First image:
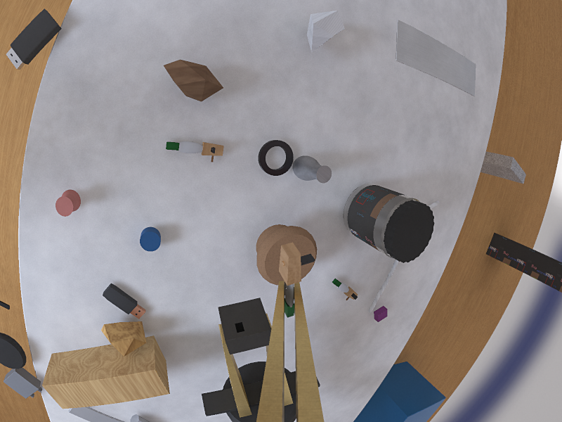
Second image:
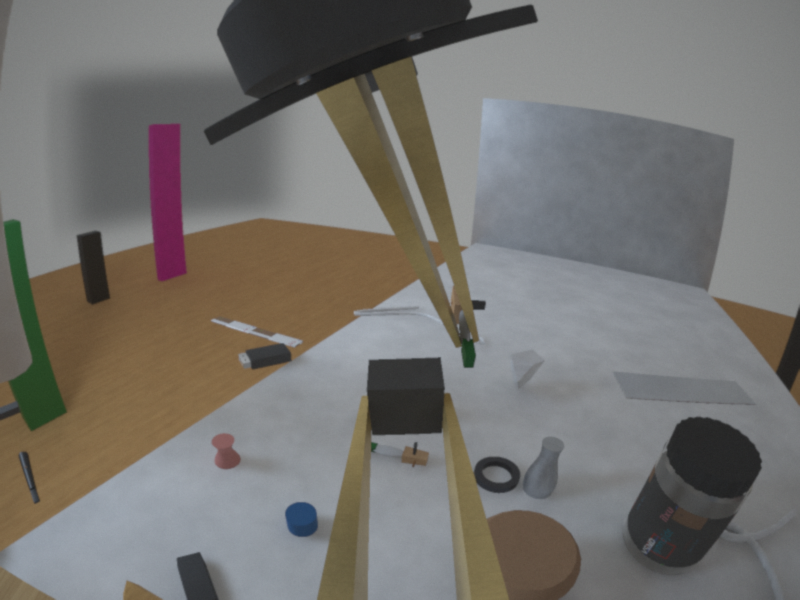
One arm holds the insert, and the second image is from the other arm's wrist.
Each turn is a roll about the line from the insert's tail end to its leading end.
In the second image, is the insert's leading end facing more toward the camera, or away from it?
Toward

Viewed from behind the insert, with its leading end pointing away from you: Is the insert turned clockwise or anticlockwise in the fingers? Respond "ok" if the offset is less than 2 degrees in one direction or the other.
Anticlockwise
